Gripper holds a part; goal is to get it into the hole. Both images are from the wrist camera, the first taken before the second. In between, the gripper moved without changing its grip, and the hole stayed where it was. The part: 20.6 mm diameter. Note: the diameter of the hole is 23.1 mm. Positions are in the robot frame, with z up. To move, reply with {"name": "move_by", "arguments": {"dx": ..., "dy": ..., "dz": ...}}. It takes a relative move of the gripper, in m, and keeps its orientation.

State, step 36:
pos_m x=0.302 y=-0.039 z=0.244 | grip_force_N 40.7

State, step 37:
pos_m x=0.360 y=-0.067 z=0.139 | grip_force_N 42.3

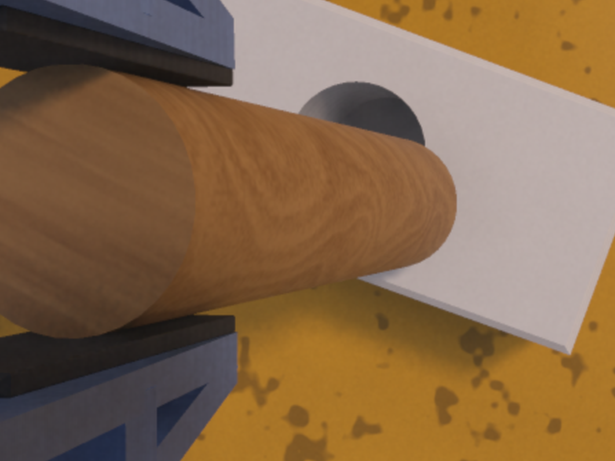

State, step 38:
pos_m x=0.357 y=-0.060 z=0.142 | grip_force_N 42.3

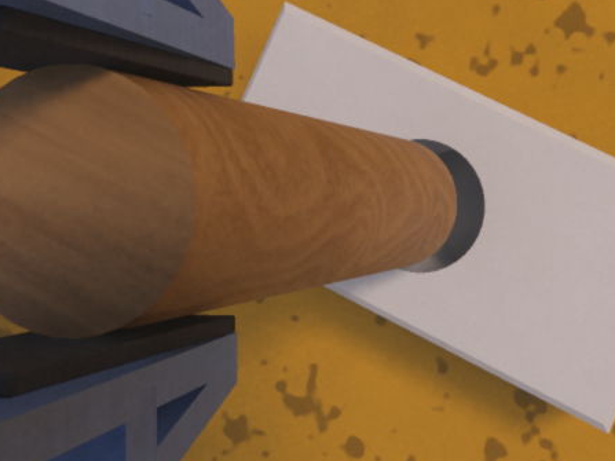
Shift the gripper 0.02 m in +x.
{"name": "move_by", "arguments": {"dx": 0.020, "dy": 0.000, "dz": 0.000}}
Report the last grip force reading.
42.3 N
